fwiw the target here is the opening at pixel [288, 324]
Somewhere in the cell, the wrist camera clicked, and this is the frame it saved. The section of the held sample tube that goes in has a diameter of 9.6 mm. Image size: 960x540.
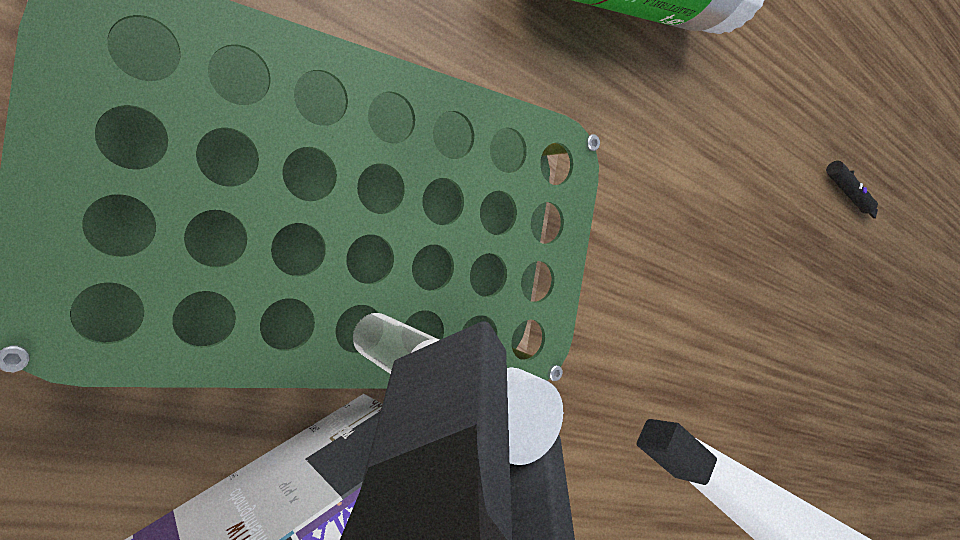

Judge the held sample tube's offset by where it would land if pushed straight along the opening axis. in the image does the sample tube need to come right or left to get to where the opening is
left
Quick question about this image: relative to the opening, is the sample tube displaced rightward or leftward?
It's displaced rightward.
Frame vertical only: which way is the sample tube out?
Toward the top
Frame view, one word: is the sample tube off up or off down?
up
